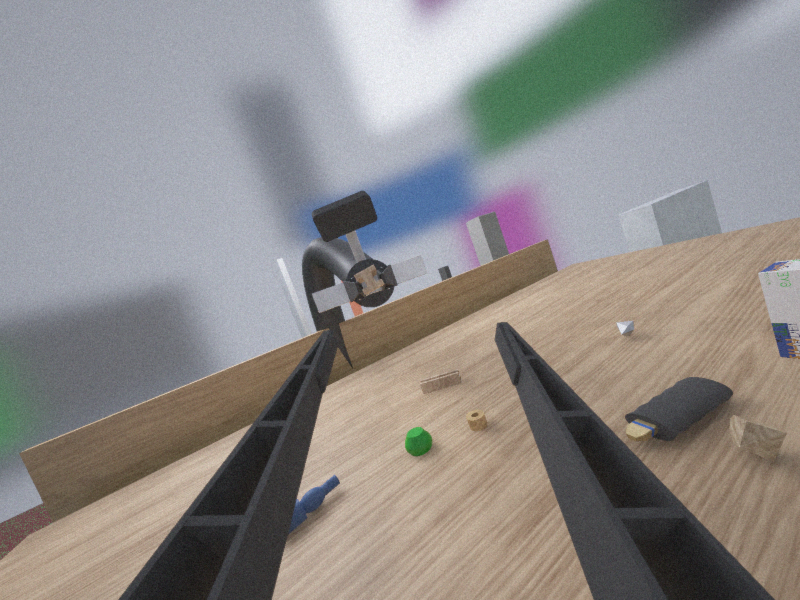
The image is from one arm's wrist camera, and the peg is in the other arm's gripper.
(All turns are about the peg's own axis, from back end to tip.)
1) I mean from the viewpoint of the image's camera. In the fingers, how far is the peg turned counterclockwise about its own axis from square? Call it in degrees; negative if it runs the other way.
9
